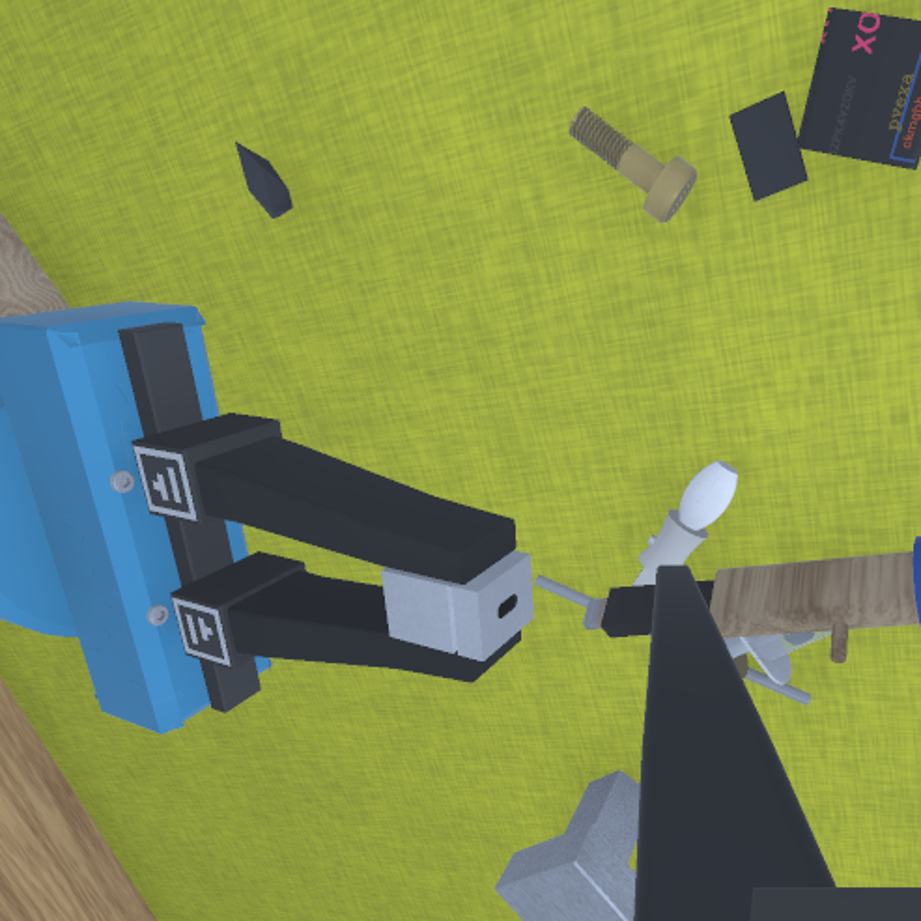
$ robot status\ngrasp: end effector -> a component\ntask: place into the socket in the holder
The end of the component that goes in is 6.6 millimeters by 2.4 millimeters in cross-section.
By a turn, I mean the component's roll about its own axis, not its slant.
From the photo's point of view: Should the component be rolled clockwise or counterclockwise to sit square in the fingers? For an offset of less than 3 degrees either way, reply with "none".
clockwise

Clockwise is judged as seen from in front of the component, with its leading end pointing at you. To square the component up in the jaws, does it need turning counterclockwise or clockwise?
counterclockwise

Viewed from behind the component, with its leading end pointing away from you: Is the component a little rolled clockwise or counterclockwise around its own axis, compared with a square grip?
counterclockwise
